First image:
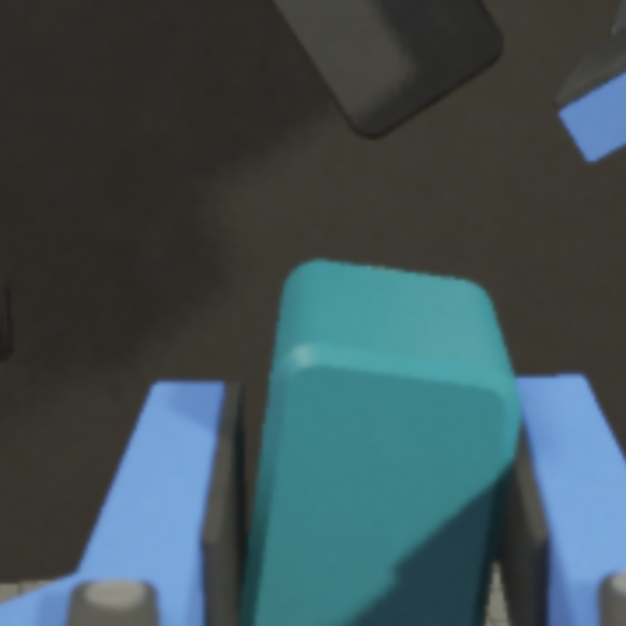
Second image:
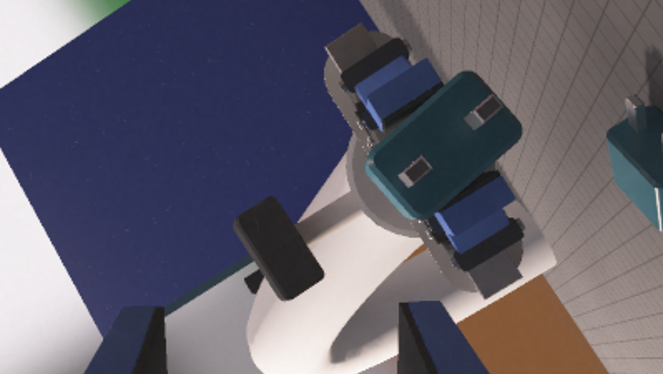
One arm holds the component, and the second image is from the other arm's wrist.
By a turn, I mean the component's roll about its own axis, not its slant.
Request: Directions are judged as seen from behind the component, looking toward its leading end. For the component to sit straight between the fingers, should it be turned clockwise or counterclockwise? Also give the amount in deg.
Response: Counterclockwise, 9 degrees
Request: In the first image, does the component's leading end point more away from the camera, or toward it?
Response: Away
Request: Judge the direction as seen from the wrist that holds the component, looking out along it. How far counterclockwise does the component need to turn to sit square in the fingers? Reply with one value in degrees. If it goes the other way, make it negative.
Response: 9
